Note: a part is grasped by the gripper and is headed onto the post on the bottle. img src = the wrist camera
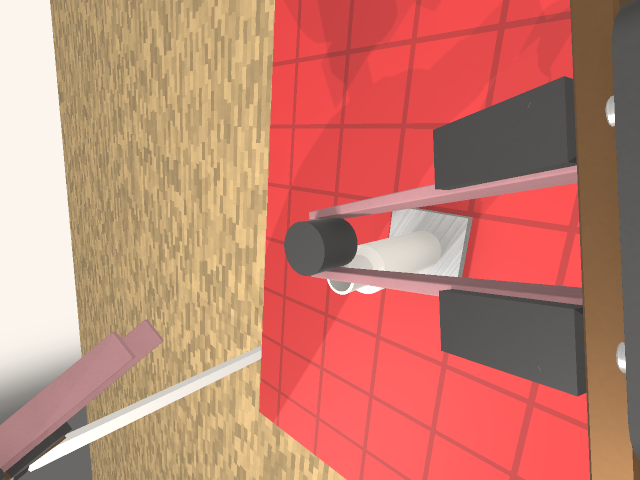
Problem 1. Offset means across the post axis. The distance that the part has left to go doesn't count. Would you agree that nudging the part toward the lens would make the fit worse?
Yes
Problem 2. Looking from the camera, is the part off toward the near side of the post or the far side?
Near side
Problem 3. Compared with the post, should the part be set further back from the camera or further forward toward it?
Further back
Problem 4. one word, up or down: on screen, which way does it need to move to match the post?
down
